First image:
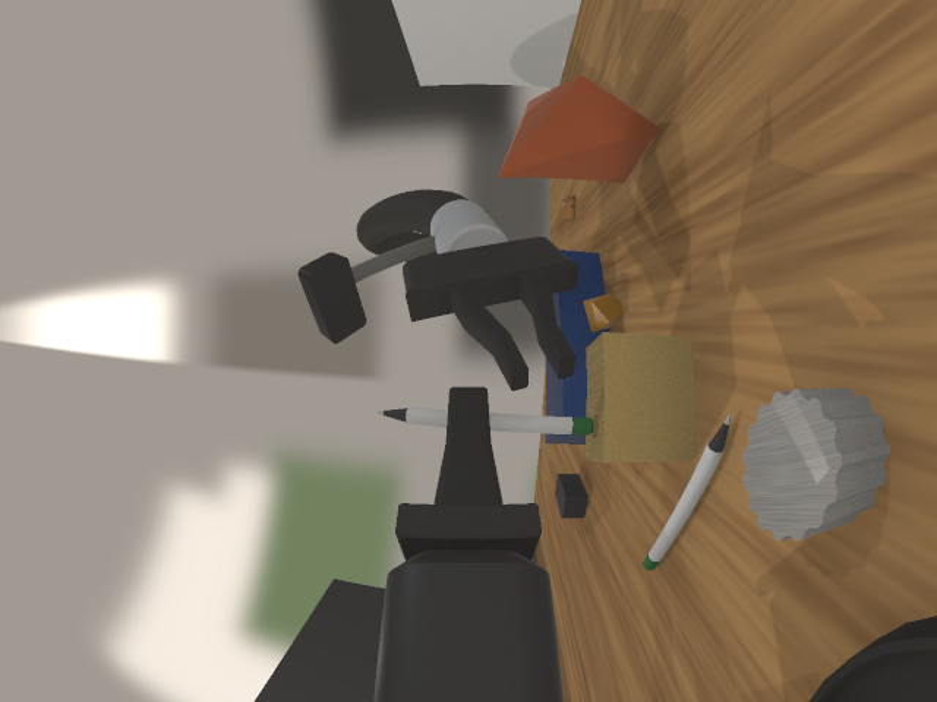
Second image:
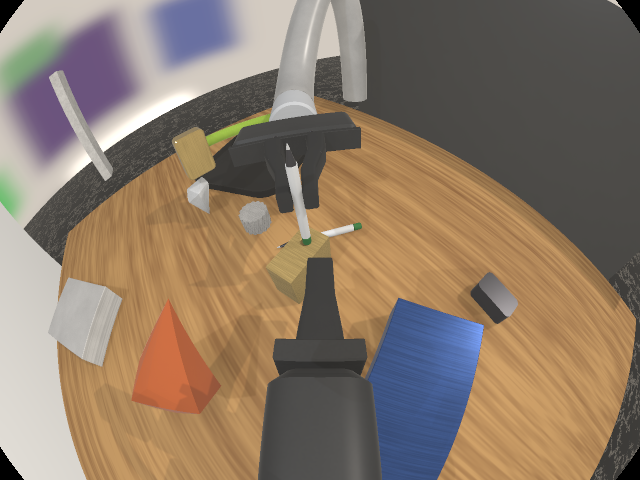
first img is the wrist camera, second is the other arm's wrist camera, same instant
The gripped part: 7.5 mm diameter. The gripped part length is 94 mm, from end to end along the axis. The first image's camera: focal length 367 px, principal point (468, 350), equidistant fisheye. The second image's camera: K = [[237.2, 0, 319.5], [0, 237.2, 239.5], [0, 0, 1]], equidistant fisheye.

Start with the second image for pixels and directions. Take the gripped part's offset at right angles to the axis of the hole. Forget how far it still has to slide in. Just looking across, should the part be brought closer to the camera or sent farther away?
farther away

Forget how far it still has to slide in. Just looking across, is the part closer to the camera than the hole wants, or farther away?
closer

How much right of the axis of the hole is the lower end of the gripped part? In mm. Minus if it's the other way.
1.6

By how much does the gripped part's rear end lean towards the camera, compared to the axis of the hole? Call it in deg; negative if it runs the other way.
1.3
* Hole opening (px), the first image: (595, 426)
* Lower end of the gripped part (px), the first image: (592, 426)
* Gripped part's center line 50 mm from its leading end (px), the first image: (476, 420)
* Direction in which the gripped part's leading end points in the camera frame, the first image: [1.00, 0.06, -0.08]
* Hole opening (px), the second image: (305, 241)
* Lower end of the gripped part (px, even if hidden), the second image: (307, 242)
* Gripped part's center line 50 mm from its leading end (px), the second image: (298, 199)
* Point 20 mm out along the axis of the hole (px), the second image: (301, 226)
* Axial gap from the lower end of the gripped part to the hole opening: 0.7 mm
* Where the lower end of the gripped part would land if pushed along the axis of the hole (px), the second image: (307, 242)
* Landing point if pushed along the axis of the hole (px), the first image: (593, 426)
